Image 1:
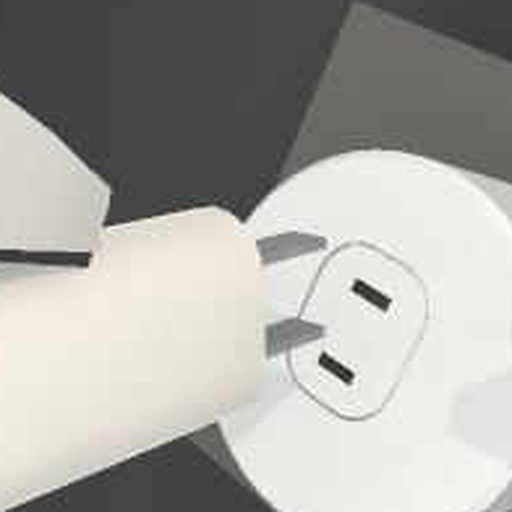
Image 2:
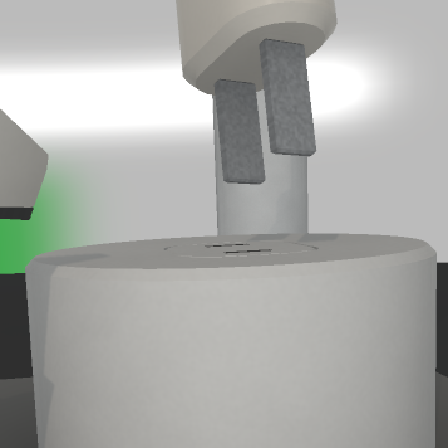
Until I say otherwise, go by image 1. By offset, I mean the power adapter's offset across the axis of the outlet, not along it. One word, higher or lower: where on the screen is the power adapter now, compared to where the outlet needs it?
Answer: higher

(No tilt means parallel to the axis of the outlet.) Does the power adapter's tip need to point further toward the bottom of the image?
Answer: Yes

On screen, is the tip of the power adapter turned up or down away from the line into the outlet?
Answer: up

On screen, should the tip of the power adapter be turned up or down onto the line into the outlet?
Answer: down

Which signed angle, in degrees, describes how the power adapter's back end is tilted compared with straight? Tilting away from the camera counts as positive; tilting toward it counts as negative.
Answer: +7°

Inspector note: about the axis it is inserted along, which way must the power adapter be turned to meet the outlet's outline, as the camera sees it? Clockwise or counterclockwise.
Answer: clockwise

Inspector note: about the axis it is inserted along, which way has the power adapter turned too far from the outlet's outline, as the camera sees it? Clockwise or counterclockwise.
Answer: counterclockwise
